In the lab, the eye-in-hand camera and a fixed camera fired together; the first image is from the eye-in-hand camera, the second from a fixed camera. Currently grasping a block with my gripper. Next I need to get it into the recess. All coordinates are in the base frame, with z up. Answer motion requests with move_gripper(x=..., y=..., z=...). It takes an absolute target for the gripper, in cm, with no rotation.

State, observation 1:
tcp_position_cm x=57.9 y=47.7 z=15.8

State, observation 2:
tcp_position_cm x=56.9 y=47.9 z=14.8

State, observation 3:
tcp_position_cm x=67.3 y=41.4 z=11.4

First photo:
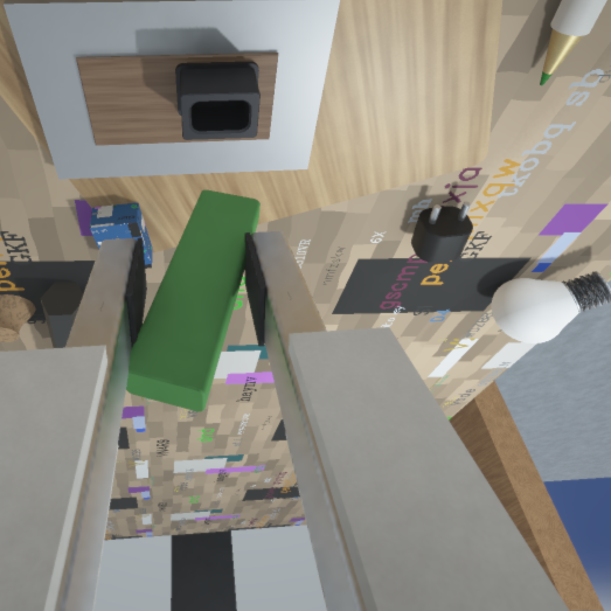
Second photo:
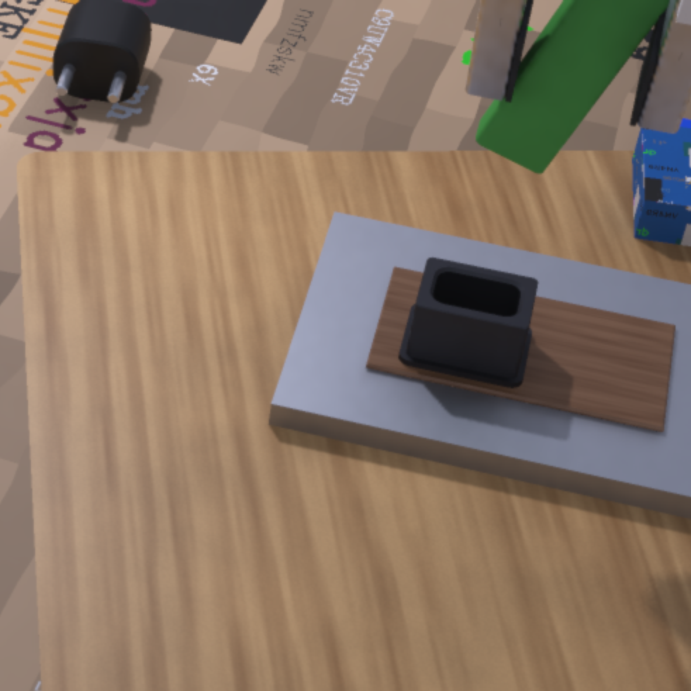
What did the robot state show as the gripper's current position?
x=67.3 y=41.4 z=11.4
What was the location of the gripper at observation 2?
x=56.9 y=47.9 z=14.8
